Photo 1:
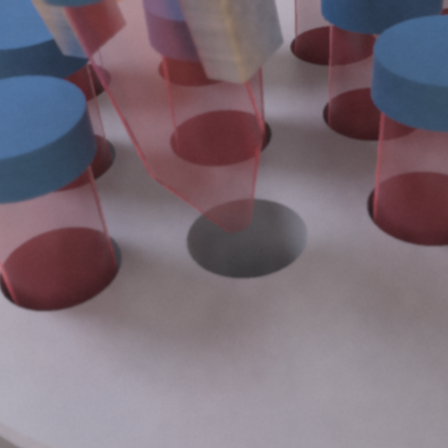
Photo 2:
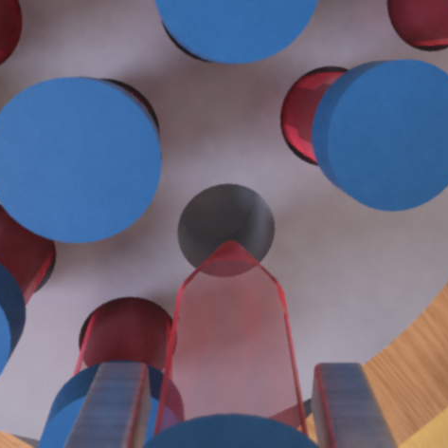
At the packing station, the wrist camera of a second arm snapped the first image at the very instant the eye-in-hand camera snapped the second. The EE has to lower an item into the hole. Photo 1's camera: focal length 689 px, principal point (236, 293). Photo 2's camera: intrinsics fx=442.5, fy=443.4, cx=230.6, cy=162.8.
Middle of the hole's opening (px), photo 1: (246, 236)
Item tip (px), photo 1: (237, 222)
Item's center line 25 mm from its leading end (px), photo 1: (202, 142)
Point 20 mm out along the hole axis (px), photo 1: (241, 171)
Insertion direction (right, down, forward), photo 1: [0.08, 0.70, 0.71]
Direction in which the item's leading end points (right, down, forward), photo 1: [0.30, 0.63, 0.72]
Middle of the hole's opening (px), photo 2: (226, 231)
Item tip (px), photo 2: (231, 250)
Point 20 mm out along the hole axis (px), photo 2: (236, 257)
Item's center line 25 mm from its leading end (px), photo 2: (231, 307)
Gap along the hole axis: 6.9 mm
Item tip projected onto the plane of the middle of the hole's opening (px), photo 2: (227, 241)
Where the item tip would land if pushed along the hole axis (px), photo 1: (239, 244)
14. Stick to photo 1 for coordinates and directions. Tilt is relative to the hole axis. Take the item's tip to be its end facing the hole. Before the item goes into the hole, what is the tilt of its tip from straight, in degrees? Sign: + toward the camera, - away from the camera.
-3°
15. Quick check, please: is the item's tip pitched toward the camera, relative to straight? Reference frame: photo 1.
No
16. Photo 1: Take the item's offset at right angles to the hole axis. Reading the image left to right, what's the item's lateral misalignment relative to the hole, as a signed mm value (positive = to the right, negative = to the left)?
-2.0 mm
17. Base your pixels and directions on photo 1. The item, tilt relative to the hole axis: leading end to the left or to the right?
Right
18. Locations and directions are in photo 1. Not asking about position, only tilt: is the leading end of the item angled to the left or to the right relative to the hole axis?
Right
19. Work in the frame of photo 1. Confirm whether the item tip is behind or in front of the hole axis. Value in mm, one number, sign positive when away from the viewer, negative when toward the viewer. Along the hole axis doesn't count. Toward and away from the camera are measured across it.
-2.7
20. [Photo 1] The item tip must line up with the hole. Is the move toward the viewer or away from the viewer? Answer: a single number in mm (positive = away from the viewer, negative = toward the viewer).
+2.7
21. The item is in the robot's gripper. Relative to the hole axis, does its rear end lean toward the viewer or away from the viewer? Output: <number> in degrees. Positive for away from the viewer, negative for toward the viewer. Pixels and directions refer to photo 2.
+8
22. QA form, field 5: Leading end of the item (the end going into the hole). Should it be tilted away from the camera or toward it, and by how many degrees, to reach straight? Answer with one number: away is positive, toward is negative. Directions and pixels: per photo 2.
8°
